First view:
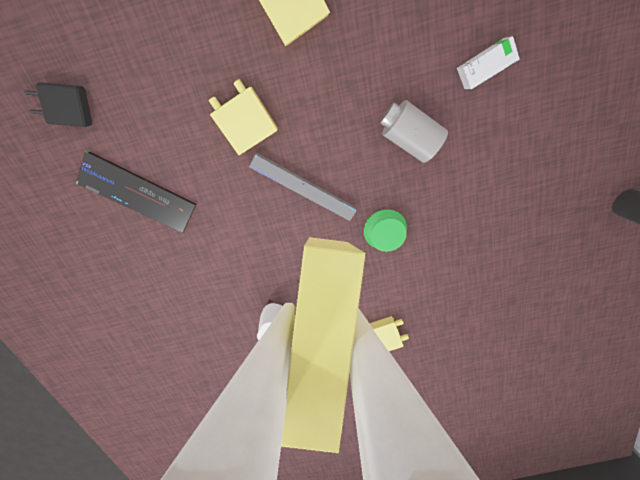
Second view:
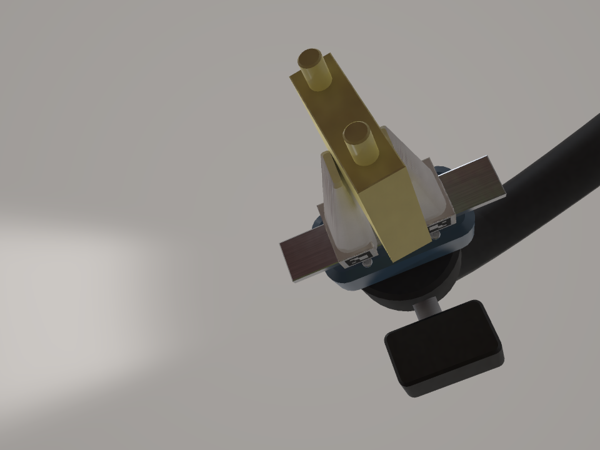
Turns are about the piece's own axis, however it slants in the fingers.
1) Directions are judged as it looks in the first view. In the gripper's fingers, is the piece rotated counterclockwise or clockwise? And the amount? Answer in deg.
Clockwise, 7°
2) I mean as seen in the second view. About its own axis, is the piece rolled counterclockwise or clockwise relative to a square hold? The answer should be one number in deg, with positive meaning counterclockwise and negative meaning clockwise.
7
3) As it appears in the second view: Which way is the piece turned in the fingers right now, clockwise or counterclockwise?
Counterclockwise
